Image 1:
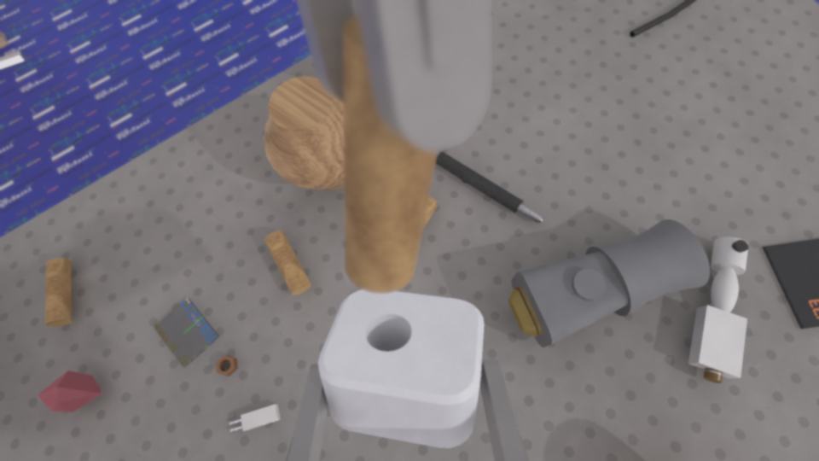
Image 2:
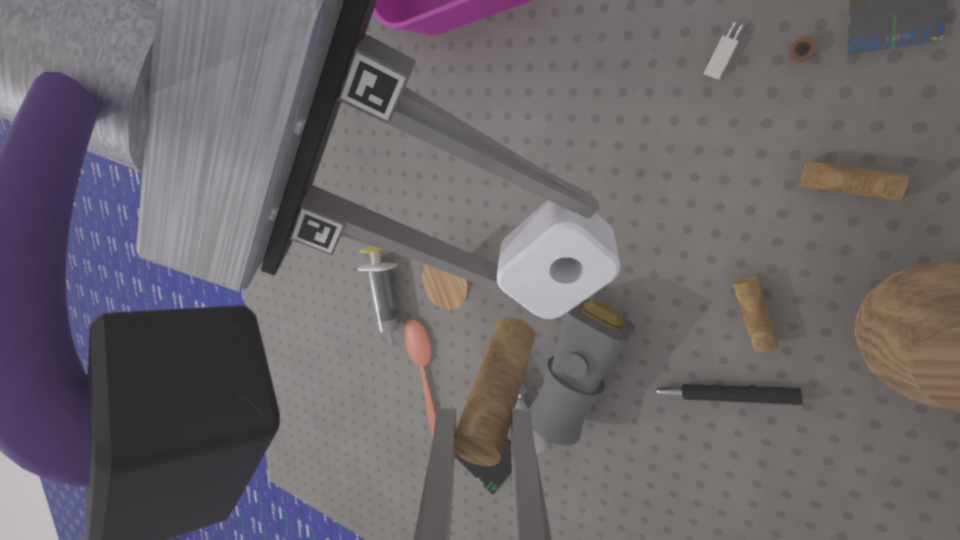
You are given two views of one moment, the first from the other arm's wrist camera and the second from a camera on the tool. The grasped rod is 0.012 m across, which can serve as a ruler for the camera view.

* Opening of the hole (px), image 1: (388, 331)
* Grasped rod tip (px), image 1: (380, 264)
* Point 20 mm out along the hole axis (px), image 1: (383, 277)
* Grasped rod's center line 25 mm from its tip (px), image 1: (391, 141)
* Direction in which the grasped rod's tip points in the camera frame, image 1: [-0.11, 0.70, 0.70]
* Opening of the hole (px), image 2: (566, 270)
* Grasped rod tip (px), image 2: (515, 332)
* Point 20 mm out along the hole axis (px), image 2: (568, 307)
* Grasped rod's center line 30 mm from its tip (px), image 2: (486, 419)
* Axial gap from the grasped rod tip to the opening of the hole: 41 mm
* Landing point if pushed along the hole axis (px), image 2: (521, 250)
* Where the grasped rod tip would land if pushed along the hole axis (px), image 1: (392, 397)
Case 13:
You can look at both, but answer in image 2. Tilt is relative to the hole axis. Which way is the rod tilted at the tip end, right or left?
Right
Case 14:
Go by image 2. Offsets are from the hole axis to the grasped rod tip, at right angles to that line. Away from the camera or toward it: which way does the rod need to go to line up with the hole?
away
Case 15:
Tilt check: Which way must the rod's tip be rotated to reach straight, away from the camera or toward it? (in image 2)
The tip must be rotated 2° away from the camera.
